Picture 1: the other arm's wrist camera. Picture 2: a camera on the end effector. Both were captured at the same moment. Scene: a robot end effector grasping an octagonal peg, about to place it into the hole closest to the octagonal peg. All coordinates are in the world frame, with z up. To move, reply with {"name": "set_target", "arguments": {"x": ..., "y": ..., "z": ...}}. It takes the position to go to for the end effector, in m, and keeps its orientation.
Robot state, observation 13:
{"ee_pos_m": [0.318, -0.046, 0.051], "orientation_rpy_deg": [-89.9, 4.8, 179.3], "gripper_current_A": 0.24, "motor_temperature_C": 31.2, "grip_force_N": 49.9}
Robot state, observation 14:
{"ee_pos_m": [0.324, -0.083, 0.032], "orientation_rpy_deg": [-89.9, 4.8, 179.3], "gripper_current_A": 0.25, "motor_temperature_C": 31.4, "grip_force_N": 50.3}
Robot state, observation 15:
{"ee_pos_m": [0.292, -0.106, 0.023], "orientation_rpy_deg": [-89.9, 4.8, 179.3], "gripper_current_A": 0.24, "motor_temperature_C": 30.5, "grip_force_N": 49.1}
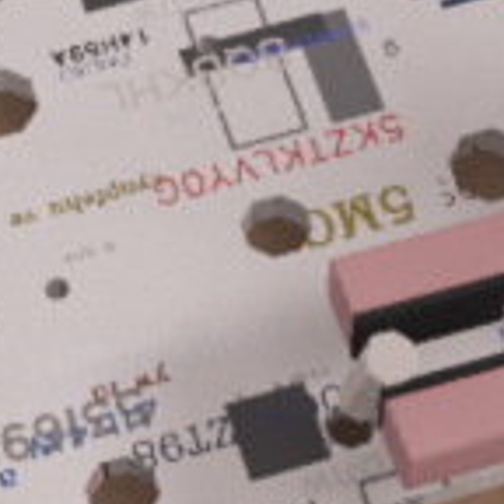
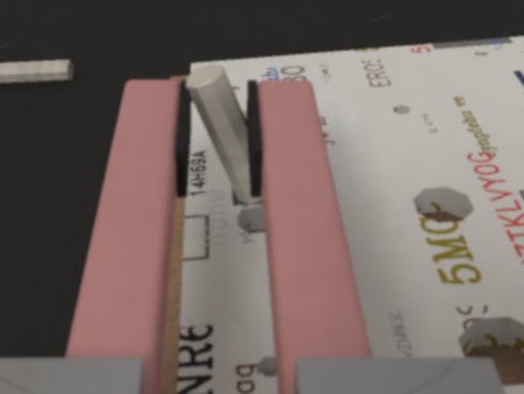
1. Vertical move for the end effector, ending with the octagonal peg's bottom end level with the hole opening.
{"name": "set_target", "arguments": {"x": 0.292, "y": -0.106, "z": 0.016}}

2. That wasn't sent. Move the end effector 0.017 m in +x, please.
{"name": "set_target", "arguments": {"x": 0.309, "y": -0.106, "z": 0.023}}

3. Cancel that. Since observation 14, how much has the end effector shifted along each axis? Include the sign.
[-0.032, -0.023, -0.009]
